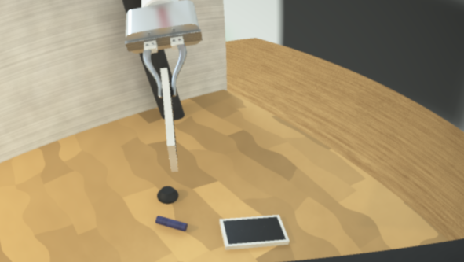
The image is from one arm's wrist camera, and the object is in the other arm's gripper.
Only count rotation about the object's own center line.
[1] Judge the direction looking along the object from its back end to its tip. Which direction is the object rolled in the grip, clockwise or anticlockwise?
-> Anticlockwise
